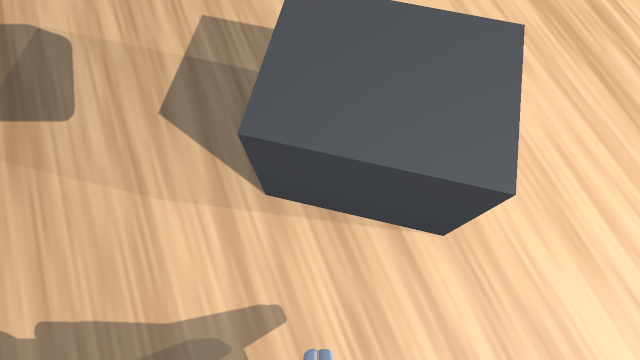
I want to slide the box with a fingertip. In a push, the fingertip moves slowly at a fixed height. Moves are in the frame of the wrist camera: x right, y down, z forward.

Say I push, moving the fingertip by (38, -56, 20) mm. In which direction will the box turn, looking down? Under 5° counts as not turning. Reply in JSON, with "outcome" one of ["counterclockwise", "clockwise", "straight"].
{"outcome": "counterclockwise"}
